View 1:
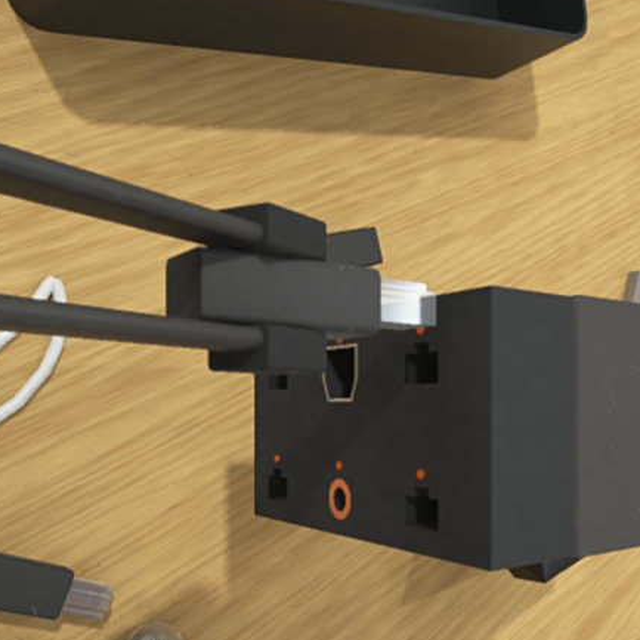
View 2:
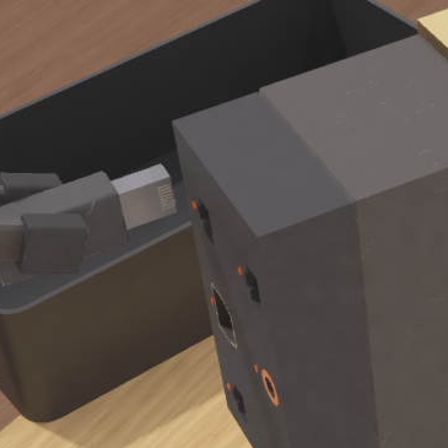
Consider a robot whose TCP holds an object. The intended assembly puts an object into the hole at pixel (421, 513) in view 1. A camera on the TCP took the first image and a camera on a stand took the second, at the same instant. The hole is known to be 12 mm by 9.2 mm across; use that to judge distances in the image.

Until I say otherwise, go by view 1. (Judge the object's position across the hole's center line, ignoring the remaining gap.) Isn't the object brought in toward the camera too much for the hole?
Yes
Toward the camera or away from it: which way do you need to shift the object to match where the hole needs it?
Away
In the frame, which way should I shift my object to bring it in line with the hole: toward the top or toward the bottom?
bottom
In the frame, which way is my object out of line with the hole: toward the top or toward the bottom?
top
